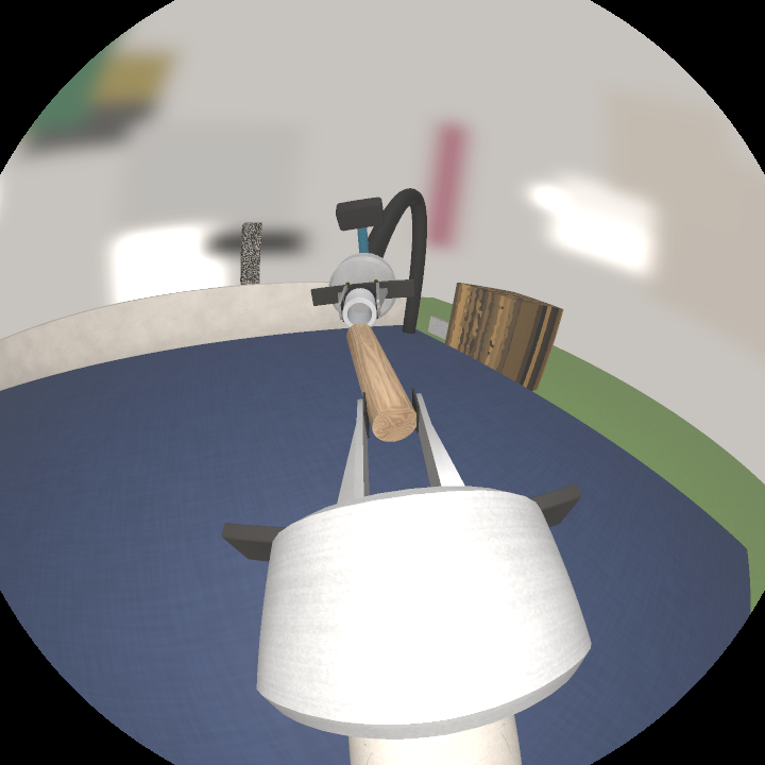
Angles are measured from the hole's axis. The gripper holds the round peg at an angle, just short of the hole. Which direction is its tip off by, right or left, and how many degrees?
Left, 9 degrees

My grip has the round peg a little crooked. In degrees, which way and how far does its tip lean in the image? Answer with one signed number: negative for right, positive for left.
9°

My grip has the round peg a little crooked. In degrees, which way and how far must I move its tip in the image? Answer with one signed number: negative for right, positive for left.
-9°

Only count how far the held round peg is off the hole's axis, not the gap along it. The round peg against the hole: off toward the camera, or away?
away

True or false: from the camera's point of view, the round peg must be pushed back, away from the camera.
False

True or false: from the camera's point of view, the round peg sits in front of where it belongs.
False

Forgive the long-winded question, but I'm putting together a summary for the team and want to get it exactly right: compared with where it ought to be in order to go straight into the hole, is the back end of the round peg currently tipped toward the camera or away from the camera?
Toward
